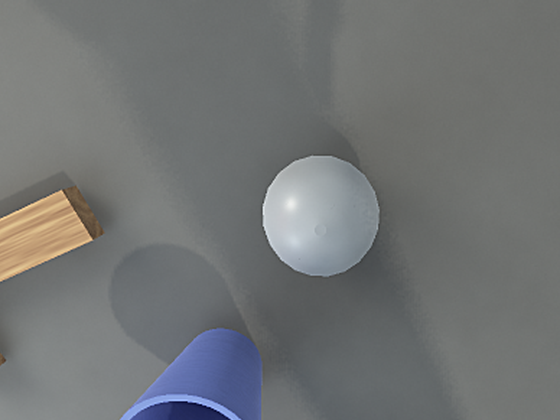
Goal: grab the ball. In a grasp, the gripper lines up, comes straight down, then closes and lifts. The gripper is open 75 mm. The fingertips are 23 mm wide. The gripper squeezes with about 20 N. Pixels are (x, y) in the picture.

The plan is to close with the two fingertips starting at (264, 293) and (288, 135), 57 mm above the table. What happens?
It slips out as the fingers close.
